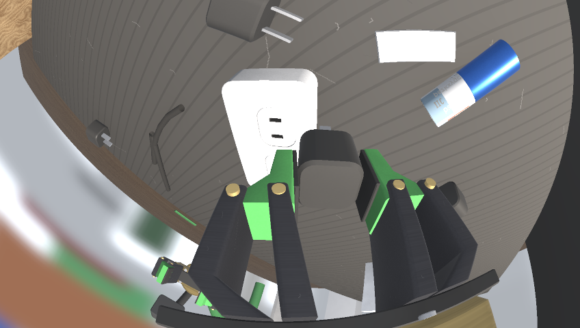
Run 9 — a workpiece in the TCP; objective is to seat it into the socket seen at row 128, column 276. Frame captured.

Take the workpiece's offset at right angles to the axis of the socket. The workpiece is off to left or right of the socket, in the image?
Right
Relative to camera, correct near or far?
Far
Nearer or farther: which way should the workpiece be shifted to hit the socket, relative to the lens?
Farther
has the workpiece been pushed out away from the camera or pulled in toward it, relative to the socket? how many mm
pulled in toward the camera, 8.4 mm
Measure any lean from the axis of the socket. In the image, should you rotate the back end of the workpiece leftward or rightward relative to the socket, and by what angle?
Leftward, 6°
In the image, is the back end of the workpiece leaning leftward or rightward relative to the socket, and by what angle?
Rightward, 6°
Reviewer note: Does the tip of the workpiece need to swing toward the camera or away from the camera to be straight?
The tip needs to swing 11° toward the camera.
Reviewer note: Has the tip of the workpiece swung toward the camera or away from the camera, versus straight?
The tip has swung 11° away from the camera.
